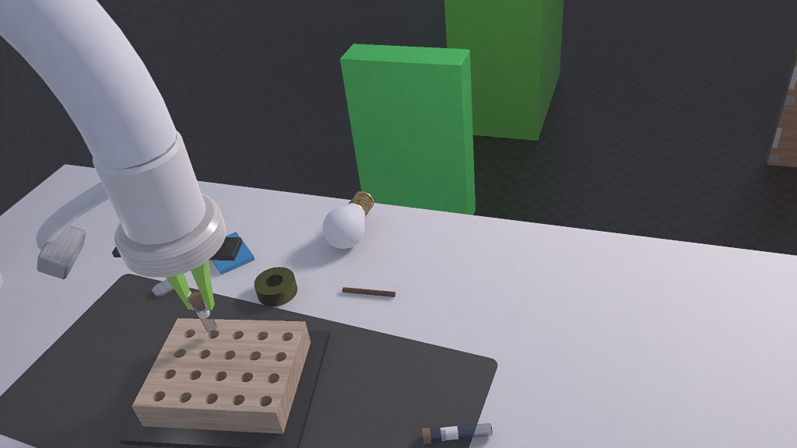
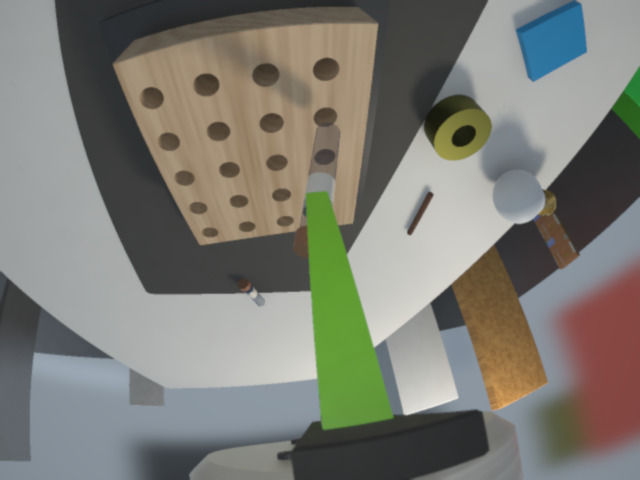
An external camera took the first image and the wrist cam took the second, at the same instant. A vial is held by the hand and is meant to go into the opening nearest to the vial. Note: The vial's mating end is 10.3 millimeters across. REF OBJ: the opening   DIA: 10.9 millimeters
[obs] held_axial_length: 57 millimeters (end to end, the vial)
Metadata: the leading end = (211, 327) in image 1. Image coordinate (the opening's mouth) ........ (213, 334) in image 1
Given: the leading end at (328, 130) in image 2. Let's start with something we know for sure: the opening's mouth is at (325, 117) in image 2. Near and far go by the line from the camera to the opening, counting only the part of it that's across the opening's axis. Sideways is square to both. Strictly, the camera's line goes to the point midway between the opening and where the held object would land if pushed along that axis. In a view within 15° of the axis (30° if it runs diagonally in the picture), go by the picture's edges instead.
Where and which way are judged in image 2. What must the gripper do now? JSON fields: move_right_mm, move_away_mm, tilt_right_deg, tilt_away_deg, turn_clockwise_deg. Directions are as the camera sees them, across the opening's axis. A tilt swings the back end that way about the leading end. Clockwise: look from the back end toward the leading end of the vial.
{"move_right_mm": 0.6, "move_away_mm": -0.6, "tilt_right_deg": 17, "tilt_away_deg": -2, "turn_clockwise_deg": 0}
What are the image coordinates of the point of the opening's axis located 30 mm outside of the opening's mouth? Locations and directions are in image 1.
(204, 312)
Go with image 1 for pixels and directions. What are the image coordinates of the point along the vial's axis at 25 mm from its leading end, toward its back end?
(204, 315)
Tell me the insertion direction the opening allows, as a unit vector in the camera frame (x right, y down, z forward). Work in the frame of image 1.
[0.10, 0.78, 0.61]
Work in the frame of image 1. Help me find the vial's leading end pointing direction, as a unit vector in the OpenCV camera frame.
[0.01, 0.58, 0.82]
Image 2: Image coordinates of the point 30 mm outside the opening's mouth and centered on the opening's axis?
(339, 160)
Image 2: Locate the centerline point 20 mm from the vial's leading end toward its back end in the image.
(323, 165)
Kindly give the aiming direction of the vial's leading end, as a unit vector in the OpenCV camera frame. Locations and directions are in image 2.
[0.11, -0.90, 0.43]
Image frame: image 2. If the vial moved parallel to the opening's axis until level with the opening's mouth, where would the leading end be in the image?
(324, 118)
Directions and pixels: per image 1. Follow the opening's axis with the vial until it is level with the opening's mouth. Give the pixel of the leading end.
(214, 334)
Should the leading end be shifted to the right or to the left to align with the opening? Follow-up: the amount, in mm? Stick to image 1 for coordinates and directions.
Left, 0.4 mm
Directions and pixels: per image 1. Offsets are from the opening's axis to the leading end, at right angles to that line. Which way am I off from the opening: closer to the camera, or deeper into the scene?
Closer to the camera.
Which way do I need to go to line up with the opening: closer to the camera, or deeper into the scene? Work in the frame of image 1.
Deeper into the scene.
